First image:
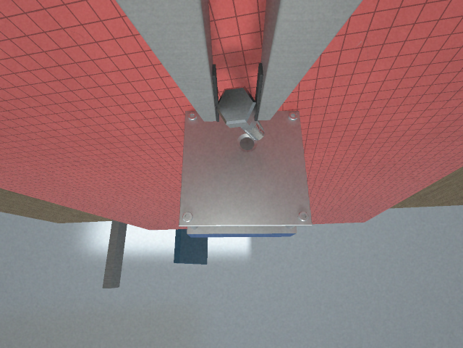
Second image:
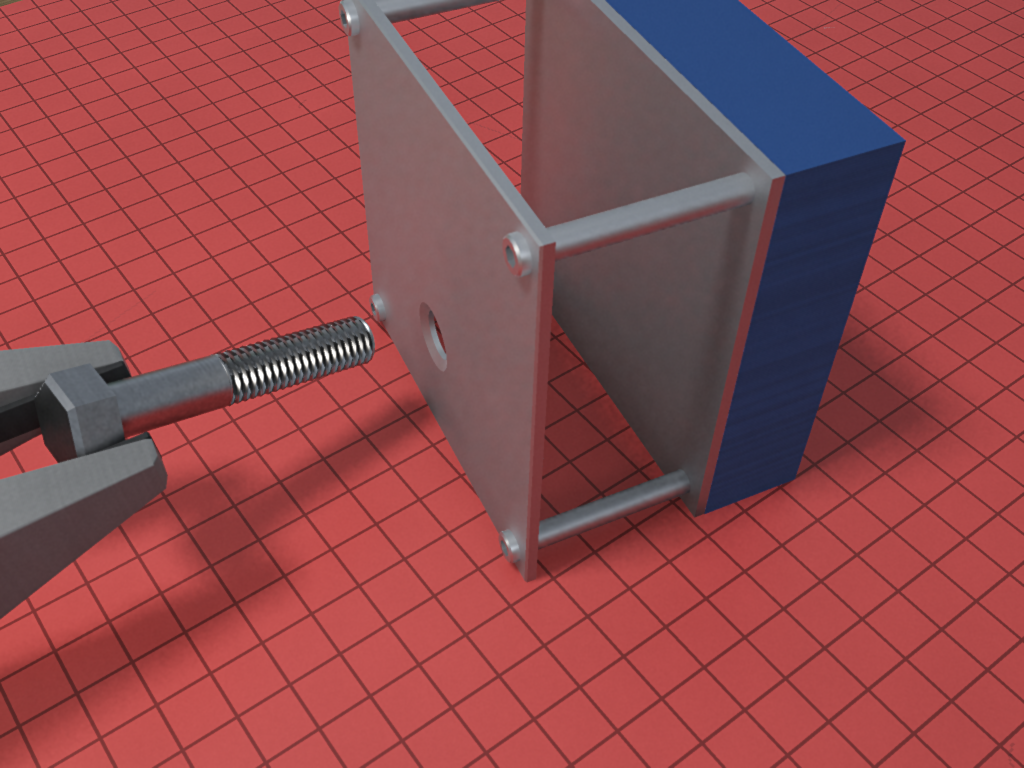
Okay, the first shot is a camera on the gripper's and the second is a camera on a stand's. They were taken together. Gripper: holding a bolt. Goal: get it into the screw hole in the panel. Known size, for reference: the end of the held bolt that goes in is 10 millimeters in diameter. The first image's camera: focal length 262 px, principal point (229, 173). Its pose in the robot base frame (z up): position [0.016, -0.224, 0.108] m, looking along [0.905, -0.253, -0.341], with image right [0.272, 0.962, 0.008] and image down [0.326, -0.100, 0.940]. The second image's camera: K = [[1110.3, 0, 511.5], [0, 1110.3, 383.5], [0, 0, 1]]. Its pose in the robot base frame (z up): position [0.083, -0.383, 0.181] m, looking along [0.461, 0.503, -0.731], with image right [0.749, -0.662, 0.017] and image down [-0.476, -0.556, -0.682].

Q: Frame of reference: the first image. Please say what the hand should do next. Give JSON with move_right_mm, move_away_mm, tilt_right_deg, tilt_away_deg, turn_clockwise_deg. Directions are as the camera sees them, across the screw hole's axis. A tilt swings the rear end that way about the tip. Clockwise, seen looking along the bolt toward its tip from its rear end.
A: {"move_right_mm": -5.2, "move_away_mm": -1.4, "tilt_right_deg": 12, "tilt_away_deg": 20, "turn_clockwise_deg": 0}
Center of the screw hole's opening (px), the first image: (247, 142)
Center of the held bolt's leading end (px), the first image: (257, 133)
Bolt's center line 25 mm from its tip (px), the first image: (250, 124)
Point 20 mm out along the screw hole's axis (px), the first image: (249, 128)
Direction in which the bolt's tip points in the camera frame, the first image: [0.25, 0.05, 0.97]
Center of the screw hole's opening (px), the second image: (432, 336)
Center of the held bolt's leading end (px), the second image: (360, 339)
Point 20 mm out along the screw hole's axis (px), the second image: (336, 366)
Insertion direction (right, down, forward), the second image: [0.91, -0.30, 0.30]
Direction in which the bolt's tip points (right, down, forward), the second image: [0.72, -0.26, 0.65]
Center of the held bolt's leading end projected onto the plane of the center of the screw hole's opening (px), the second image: (422, 320)
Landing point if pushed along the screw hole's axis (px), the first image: (254, 142)
